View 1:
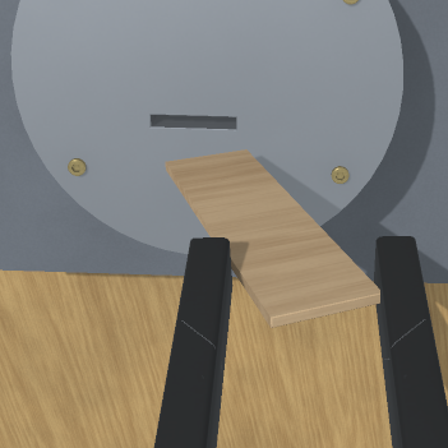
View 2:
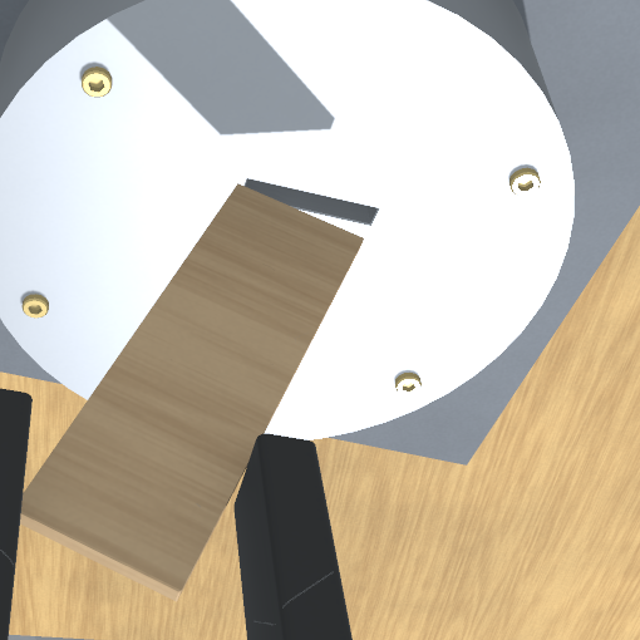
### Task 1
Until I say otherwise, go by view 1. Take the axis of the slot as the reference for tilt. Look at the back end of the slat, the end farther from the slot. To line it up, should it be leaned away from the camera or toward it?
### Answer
Away

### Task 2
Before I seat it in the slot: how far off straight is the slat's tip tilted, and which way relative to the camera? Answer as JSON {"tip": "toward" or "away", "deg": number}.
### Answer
{"tip": "away", "deg": 7}

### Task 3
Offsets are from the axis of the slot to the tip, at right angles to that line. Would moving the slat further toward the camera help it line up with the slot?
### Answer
Yes

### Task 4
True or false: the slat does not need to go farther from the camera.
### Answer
True

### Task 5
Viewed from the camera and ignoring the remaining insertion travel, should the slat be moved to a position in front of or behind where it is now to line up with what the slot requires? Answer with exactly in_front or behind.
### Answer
in_front

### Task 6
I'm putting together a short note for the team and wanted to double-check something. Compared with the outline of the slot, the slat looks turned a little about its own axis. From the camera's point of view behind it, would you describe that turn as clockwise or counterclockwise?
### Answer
Counterclockwise

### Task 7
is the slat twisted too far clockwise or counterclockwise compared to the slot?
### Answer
counterclockwise

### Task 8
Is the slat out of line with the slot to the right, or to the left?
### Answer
right

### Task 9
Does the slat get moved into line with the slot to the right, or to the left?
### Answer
left

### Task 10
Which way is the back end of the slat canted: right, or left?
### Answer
It's canted right.

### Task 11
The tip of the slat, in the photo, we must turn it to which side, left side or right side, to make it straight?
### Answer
right
